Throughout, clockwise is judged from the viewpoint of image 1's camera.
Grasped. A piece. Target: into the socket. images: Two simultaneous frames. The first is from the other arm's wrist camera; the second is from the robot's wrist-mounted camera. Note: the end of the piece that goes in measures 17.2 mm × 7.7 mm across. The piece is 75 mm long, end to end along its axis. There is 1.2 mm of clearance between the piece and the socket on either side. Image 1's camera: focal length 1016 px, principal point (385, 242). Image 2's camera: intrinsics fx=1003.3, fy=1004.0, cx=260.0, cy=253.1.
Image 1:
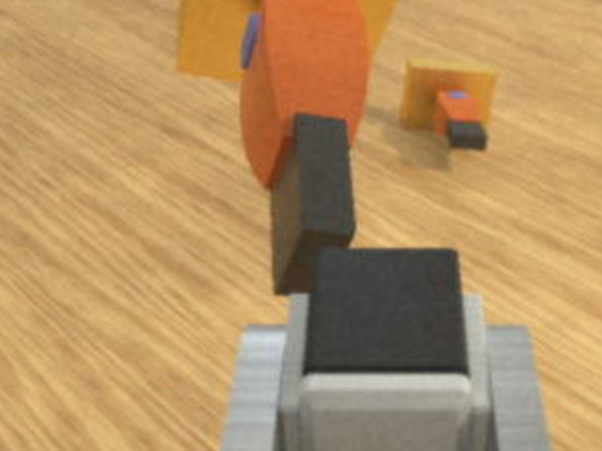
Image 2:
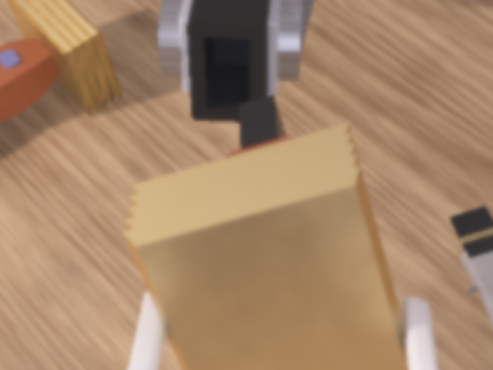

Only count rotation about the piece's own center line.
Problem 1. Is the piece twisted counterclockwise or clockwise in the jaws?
clockwise

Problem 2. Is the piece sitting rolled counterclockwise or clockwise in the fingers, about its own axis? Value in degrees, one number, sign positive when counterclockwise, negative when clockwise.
-18
